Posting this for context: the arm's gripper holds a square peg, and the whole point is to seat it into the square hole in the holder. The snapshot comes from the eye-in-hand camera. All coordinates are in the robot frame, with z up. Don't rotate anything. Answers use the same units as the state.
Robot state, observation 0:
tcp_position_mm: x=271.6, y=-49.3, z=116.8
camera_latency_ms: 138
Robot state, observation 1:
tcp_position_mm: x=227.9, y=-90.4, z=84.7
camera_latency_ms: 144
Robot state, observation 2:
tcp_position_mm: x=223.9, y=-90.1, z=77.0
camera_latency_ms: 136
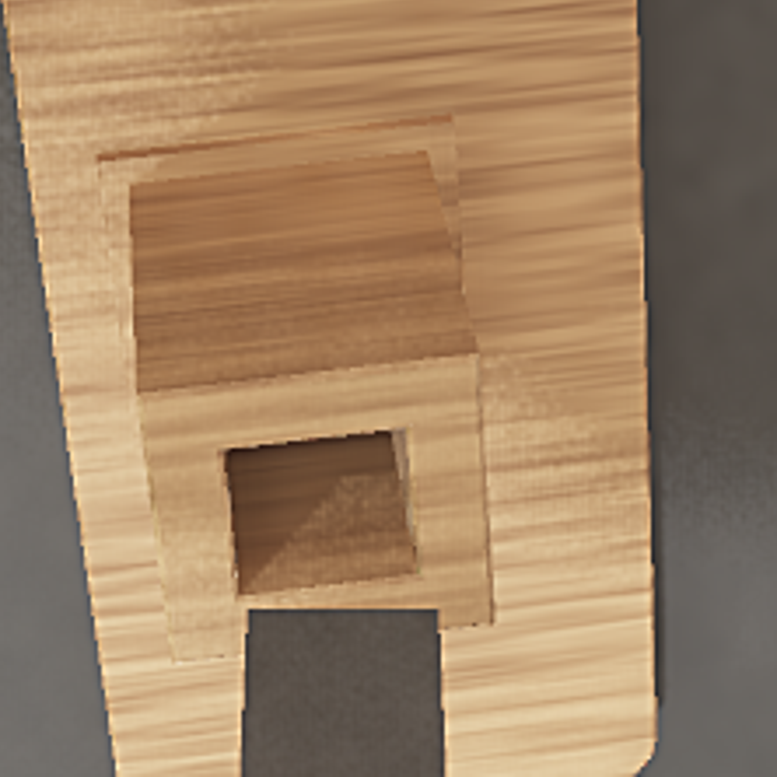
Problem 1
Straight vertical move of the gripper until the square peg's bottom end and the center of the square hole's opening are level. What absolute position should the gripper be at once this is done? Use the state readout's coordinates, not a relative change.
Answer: x=223.9, y=-90.1, z=64.3
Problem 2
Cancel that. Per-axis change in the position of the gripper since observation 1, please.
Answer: x=-4.0, y=0.3, z=-7.7
